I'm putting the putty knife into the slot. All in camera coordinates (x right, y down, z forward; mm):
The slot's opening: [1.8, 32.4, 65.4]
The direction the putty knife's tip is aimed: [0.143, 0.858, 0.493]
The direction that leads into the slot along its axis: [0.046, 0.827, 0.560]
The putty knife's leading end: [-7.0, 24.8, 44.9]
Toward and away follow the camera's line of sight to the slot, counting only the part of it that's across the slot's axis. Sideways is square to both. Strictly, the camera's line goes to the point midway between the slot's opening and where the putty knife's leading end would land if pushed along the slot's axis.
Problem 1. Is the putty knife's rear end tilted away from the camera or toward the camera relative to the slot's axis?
Away
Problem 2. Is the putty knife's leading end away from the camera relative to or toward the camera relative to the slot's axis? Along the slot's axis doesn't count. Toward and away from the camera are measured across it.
Toward
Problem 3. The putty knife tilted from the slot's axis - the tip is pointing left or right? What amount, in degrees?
5° right
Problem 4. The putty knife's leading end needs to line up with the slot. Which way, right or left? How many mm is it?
10.0 mm right
